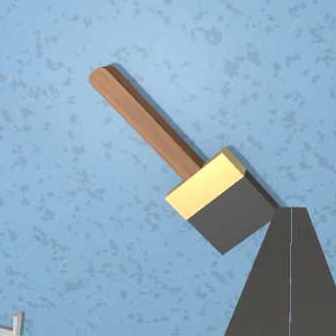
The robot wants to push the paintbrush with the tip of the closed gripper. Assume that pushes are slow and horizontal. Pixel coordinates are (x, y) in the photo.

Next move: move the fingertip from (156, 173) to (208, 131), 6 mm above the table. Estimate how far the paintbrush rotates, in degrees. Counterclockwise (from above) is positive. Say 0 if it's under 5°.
-34
